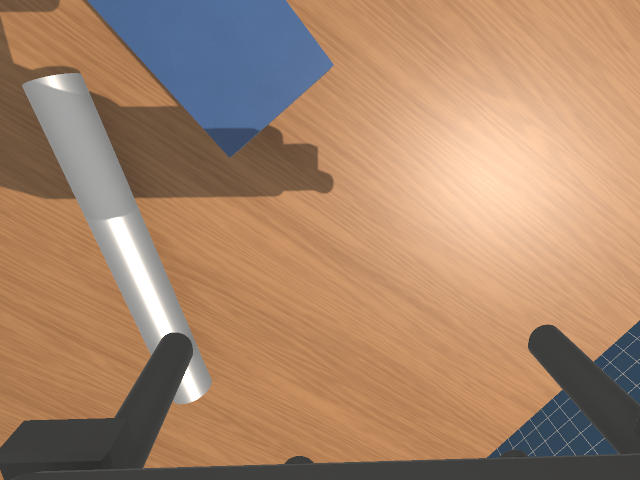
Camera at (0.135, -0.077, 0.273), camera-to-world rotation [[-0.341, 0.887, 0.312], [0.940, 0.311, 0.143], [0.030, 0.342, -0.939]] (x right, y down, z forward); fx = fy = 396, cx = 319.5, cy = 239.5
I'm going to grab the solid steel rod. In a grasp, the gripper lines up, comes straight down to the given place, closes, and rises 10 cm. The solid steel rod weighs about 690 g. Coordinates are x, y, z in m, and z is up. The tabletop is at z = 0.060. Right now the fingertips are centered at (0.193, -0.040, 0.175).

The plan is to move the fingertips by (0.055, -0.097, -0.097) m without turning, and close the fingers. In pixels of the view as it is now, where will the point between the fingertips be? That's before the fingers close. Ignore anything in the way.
(130, 267)

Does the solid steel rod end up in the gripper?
No
